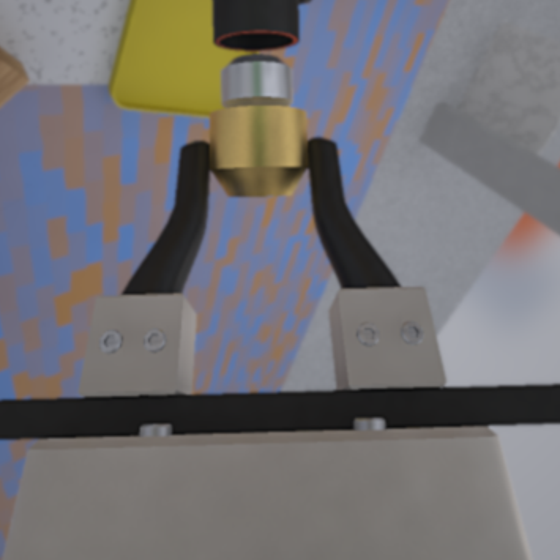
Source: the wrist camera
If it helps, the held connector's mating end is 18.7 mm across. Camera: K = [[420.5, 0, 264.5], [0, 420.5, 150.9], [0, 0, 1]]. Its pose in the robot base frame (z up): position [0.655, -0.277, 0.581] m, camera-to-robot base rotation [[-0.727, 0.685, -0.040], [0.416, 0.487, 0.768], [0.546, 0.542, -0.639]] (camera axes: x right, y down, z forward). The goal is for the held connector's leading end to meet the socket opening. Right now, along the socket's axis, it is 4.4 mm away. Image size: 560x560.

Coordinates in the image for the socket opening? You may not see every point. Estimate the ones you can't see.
(256, 42)
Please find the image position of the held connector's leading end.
(256, 61)
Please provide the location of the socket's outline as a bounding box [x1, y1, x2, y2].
[219, 32, 293, 50]
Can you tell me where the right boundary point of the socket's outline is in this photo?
(293, 41)
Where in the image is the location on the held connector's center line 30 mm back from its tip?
(259, 176)
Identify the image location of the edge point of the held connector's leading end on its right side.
(281, 60)
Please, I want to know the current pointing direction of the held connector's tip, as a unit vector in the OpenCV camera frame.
[-0.03, -1.00, 0.07]
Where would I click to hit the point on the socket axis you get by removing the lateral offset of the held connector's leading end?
(257, 59)
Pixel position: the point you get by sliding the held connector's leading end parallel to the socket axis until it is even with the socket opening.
(255, 44)
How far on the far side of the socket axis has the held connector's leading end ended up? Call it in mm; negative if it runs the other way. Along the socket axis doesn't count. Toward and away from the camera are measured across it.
2.5
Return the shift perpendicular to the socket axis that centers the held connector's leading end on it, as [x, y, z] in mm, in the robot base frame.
[-0.1, -1.8, 1.8]
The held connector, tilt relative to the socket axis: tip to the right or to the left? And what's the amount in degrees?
0°
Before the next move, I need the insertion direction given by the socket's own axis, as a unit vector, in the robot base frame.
[-0.66, -0.51, -0.55]
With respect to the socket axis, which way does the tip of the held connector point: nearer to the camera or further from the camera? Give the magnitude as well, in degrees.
Further, 5°
